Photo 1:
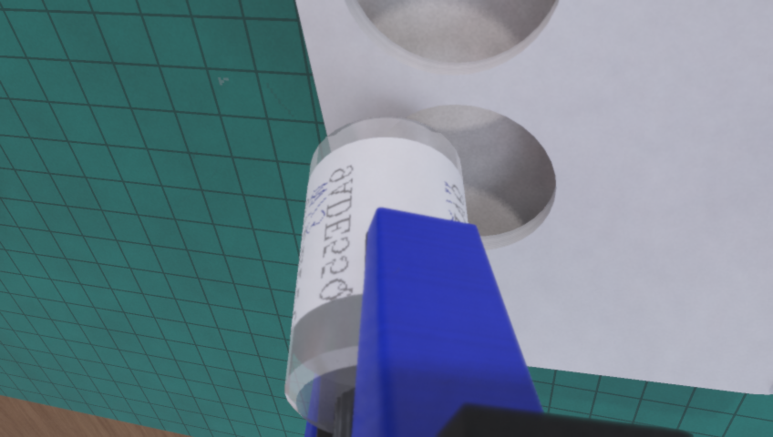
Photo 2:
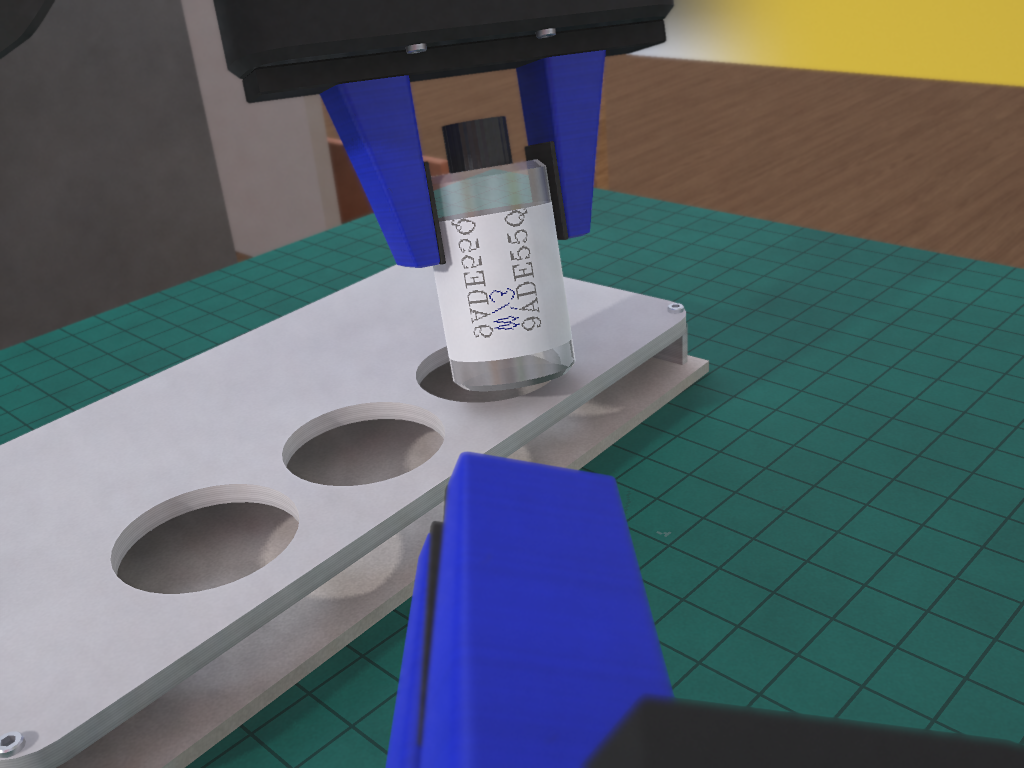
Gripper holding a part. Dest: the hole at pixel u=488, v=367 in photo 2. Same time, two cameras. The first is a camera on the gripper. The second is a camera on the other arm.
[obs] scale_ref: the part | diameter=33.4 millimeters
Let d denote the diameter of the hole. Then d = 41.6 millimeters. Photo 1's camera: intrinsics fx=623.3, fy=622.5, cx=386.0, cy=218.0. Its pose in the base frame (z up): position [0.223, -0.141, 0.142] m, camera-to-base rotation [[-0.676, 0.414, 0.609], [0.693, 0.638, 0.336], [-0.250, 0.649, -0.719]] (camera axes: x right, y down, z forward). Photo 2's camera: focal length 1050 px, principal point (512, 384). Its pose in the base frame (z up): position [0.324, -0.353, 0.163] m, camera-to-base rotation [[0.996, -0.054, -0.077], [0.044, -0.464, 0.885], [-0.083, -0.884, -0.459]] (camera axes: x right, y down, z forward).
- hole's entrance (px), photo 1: (461, 184)
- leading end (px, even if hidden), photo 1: (385, 169)
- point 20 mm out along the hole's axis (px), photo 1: (446, 243)
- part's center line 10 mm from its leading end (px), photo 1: (385, 201)
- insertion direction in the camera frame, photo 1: [0.25, -0.65, 0.72]
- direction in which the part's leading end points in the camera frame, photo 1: [0.00, -0.75, 0.66]
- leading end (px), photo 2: (515, 376)
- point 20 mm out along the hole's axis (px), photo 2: (481, 302)
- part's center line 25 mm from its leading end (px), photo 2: (500, 285)
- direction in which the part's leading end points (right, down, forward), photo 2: [0.16, 0.97, 0.21]
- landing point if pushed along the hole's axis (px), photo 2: (516, 390)
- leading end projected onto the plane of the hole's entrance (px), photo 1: (390, 158)

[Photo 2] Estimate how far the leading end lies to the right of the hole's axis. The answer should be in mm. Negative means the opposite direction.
+7.2

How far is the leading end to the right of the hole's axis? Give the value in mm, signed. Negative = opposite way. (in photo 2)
+7.2

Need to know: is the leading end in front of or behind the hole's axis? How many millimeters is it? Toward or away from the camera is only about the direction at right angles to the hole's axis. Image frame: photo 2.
15.8 mm in front

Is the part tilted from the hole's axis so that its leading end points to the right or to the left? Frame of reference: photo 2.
right

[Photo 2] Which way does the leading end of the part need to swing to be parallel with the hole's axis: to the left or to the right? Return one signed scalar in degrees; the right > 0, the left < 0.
-3.7

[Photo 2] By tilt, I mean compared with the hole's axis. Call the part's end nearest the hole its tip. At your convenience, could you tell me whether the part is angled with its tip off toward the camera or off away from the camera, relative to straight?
Toward

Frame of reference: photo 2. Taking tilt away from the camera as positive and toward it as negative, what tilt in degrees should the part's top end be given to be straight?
-15.4°

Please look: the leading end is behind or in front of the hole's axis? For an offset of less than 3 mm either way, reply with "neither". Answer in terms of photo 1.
neither

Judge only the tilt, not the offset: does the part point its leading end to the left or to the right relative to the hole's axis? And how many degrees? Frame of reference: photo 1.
15.5 degrees left

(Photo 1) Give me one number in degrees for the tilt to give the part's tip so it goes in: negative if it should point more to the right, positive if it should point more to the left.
-15.5°

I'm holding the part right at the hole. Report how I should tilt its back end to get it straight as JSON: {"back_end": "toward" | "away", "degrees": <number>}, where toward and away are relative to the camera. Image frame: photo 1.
{"back_end": "toward", "degrees": 3.5}
